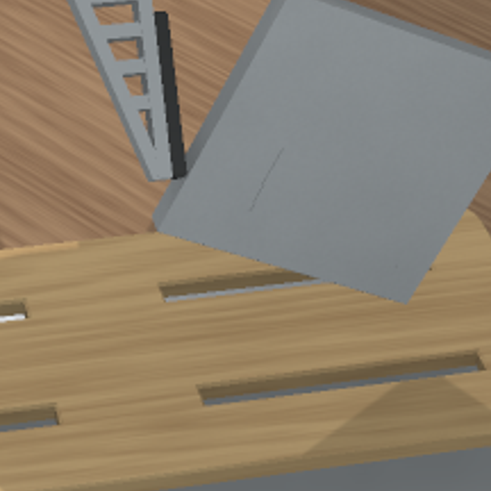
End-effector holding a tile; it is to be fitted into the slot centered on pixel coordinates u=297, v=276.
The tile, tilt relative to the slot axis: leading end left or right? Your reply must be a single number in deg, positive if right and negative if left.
-24.3
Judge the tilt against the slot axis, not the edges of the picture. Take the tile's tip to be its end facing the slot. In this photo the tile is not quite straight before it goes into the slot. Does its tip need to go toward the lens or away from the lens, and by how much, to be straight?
Away from the lens, 8.4°
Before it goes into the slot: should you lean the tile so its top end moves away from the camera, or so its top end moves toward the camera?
toward
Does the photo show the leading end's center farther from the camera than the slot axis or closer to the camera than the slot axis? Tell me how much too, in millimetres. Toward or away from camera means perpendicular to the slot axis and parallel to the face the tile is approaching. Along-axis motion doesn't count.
21.6 mm closer
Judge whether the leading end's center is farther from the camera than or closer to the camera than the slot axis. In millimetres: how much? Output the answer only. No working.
21.6 mm closer
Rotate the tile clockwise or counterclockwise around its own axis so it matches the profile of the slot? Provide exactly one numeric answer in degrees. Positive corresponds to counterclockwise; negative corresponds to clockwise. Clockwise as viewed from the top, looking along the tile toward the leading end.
0.0
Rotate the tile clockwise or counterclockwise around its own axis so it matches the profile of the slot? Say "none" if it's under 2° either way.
none
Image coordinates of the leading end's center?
[281, 262]
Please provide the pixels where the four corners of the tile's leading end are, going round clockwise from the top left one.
[150, 217], [398, 290], [406, 305], [156, 232]
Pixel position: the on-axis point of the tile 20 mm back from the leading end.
[339, 163]
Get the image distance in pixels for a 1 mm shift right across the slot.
5.7
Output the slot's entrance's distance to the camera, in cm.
41.3 cm
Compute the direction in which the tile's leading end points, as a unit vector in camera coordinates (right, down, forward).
[-0.43, 0.78, 0.45]
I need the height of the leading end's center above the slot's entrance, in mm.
18.3
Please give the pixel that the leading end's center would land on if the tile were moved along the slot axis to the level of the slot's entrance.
[275, 350]
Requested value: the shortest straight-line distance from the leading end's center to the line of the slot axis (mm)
21.8
